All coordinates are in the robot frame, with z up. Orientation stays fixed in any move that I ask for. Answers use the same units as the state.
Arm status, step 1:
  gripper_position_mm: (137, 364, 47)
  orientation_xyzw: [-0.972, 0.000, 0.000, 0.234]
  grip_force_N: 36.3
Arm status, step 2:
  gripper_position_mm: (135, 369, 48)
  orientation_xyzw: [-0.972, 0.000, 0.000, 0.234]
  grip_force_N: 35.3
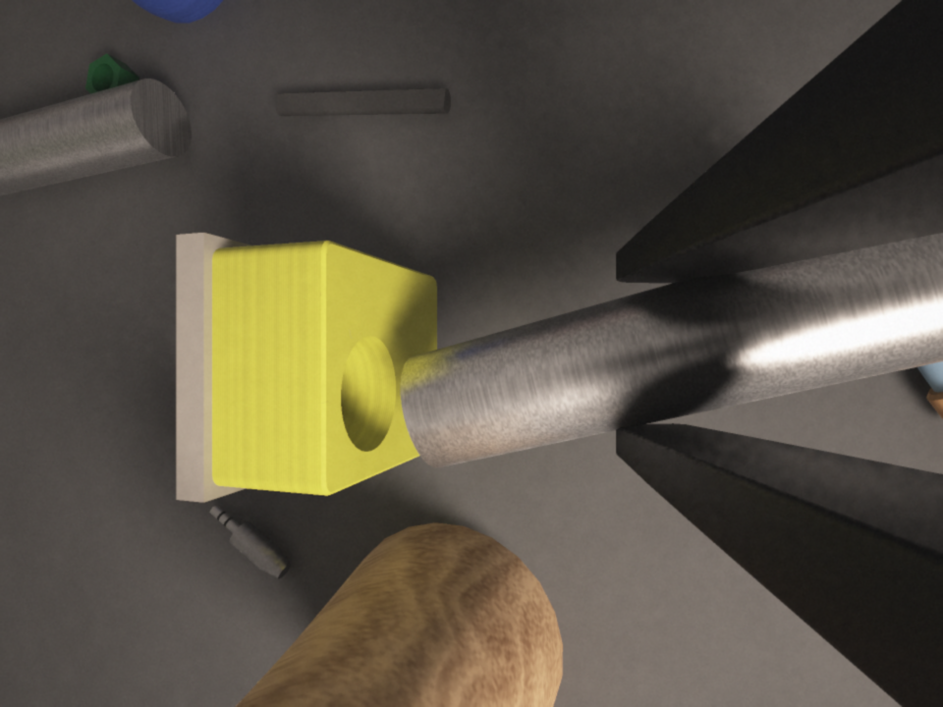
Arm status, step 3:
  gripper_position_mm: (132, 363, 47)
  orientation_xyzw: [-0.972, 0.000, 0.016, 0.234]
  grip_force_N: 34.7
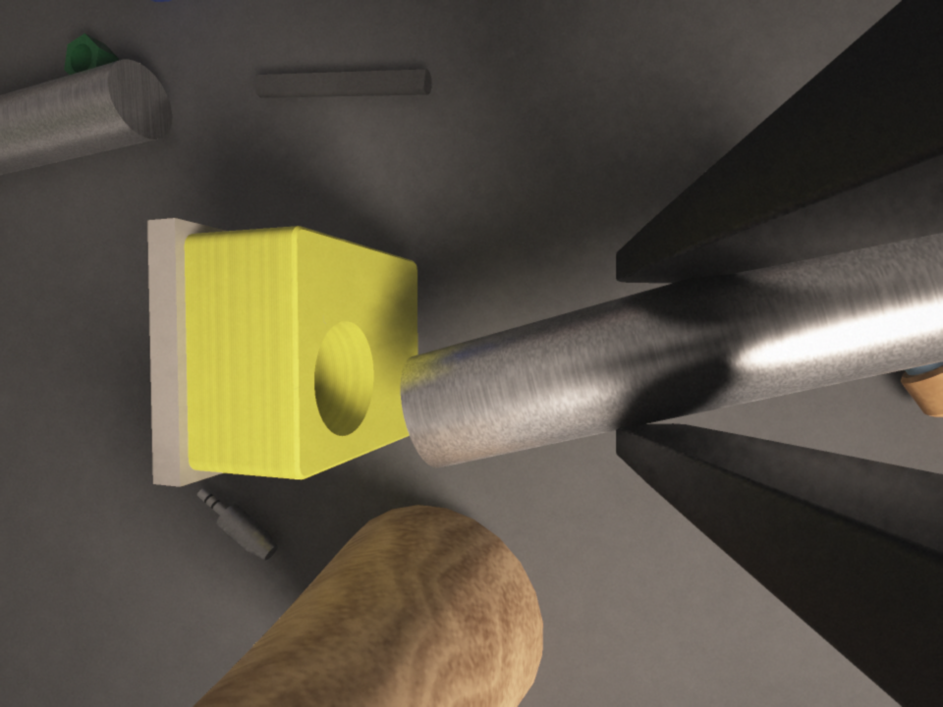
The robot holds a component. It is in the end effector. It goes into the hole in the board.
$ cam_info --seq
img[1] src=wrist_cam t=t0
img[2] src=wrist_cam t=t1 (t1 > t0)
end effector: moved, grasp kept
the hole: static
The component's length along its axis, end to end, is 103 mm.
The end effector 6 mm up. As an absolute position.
(132, 363, 53)
